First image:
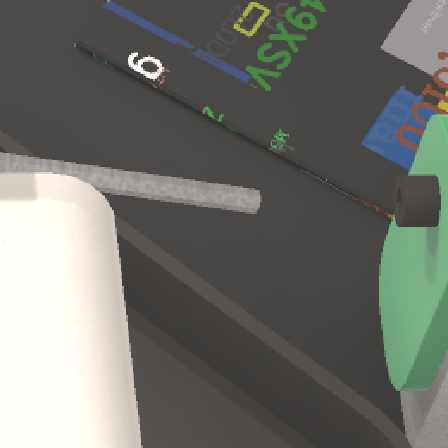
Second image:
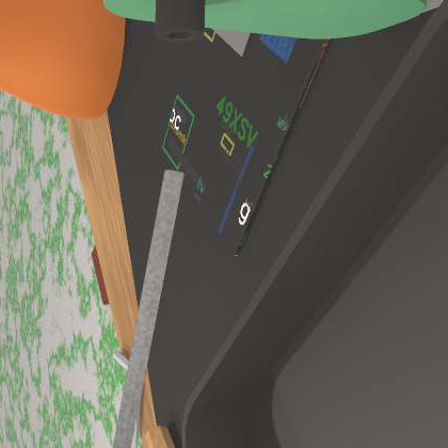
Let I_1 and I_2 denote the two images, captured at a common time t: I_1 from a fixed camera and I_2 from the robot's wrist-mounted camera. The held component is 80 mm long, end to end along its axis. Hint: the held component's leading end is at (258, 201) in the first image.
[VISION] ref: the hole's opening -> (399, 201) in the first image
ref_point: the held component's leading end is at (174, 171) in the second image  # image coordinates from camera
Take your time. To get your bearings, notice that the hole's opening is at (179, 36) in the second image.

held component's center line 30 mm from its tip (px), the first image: (53, 172)
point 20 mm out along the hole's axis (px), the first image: (261, 201)
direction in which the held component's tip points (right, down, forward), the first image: [0.97, 0.14, 0.19]
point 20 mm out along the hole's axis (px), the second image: (177, 167)
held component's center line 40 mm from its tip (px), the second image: (130, 404)
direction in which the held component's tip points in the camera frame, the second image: [0.17, -0.97, -0.18]
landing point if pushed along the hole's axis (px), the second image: (176, 34)
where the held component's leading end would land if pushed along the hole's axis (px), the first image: (400, 201)

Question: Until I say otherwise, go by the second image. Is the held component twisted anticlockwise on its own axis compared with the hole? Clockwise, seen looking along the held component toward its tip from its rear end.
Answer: yes

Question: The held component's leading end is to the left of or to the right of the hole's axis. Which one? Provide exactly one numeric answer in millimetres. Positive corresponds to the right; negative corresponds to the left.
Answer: -0.4

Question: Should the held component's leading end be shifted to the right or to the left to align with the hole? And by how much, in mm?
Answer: right, 0.4 mm

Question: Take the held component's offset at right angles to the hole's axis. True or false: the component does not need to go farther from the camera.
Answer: False

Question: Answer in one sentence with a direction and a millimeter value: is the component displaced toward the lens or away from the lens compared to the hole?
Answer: It is displaced 0.8 mm toward the lens.
